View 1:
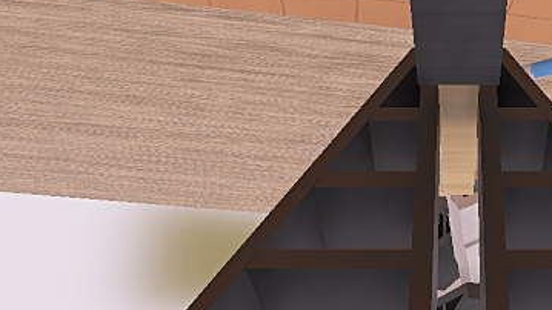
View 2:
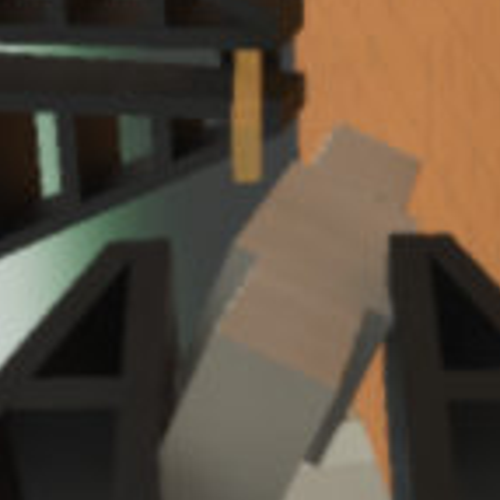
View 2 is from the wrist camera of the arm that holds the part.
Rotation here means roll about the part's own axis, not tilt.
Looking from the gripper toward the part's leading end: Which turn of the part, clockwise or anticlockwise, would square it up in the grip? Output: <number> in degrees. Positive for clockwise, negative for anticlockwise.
-25

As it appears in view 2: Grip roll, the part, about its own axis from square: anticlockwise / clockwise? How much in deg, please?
25° clockwise

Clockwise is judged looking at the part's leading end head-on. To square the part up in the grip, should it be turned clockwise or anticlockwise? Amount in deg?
25° clockwise
